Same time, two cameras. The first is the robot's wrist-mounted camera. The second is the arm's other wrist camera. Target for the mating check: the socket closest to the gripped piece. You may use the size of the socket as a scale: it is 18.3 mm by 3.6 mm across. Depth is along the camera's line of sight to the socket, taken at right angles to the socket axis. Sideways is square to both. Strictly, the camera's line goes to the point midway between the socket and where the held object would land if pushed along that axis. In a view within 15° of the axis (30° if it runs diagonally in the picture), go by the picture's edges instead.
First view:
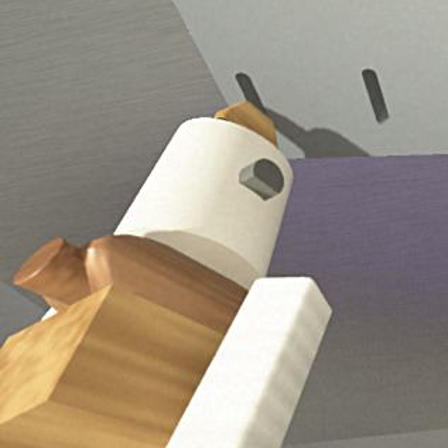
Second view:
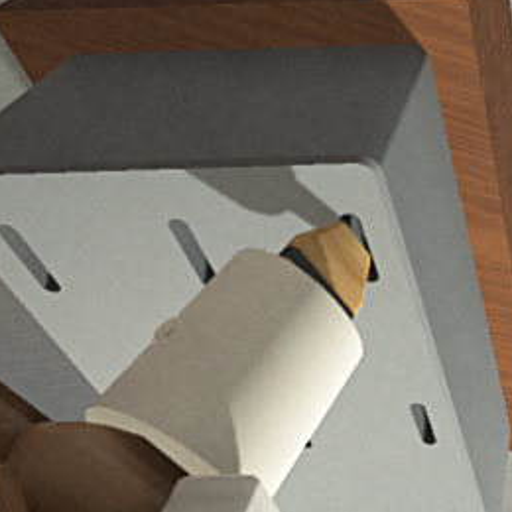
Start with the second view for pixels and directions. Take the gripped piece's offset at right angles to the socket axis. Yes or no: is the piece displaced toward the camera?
Yes
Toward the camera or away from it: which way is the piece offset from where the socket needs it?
Toward
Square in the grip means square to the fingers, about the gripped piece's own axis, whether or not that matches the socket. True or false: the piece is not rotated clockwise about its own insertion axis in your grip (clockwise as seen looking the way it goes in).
True
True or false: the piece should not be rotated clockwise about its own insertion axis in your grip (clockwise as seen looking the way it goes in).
False
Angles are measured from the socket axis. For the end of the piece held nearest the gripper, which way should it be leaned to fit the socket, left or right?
right
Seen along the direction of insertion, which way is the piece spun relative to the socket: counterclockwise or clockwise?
It's spun counterclockwise.
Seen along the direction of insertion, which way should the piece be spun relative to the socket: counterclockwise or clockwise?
It should be spun clockwise.
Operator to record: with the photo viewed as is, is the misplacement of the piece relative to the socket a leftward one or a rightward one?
Leftward
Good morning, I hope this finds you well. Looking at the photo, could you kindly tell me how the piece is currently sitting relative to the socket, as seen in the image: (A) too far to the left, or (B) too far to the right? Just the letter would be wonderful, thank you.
A
